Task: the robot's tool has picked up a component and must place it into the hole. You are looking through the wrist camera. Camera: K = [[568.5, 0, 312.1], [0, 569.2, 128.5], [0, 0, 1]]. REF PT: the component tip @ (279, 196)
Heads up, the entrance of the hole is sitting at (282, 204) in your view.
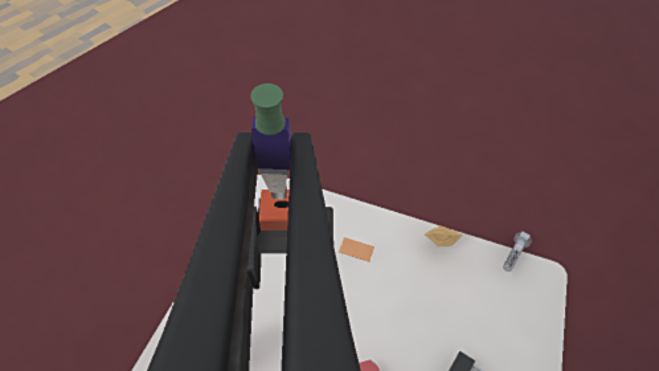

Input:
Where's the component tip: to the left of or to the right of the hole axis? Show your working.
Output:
Tip at (279, 196), hole at (282, 204)
Gap along the axis ≈ 10.5 mm
Pushed straight in, it lands at (281, 212)
Its miss has a component of 2.1 px left
Scale that way ≈ 3.19 px/mm
Offset = 2.1 / 3.19 = 0.7 mm
=> Left
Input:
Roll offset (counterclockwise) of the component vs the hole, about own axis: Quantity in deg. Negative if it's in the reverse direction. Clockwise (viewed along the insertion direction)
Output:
-4
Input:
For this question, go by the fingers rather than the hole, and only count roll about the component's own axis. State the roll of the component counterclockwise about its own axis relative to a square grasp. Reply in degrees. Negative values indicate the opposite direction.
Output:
-4
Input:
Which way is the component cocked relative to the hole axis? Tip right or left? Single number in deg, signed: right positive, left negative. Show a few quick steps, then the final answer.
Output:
Tip at (279, 196)
30 mm back along its center line: (272, 138)
If it were straight, that would be at (273, 139)
The difference has a component of 0.9 px left
At about 3.94 px/mm, that's 0.9 / 3.94 = 0.2 mm
Its back end leans asin(0.2 / 30) = 0° that way
=> 0
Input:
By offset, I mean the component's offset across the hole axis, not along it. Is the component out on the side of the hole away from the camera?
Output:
No
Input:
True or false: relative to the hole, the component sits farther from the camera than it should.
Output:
False
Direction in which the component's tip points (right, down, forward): [0.01, 0.59, 0.81]
